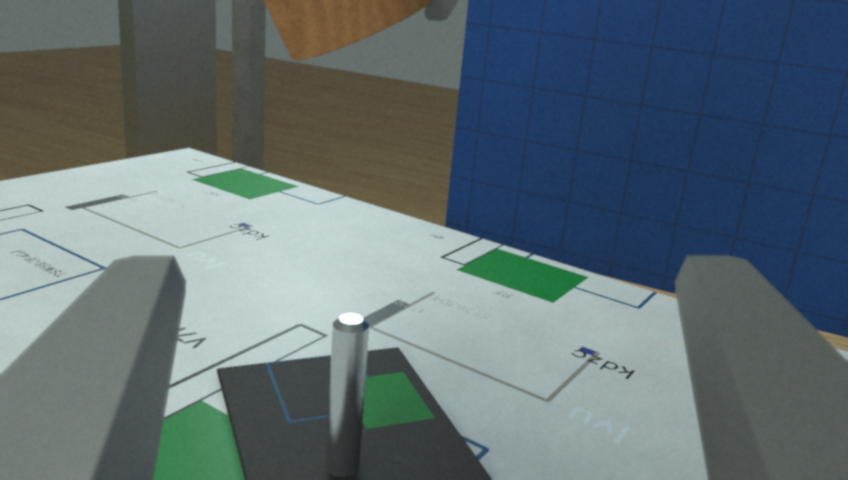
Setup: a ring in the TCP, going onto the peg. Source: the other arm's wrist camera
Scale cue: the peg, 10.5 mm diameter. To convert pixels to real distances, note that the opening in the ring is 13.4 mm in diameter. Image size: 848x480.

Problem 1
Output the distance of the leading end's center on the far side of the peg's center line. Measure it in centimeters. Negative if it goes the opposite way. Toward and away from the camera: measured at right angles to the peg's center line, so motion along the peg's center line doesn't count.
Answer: 0.13
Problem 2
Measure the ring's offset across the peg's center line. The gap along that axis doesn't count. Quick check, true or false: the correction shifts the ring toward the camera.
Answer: True
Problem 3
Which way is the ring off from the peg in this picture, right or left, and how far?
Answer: Left, 1.4 mm
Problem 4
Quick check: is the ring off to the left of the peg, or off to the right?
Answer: It's off to the left.
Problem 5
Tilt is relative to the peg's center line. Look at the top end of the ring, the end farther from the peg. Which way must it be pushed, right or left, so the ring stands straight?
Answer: Right
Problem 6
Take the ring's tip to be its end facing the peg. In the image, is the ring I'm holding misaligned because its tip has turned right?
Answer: Yes
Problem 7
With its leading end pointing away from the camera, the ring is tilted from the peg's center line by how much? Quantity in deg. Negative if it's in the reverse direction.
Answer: 3.2
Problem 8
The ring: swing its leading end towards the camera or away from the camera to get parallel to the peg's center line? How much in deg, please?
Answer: towards, 3.2 deg
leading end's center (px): (363, 27)
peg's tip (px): (351, 318)
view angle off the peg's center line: 63.2 deg
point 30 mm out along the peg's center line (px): (357, 219)
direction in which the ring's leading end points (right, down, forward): [0.37, 0.84, 0.40]
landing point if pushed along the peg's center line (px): (346, 316)
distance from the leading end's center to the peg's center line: 0.19 cm
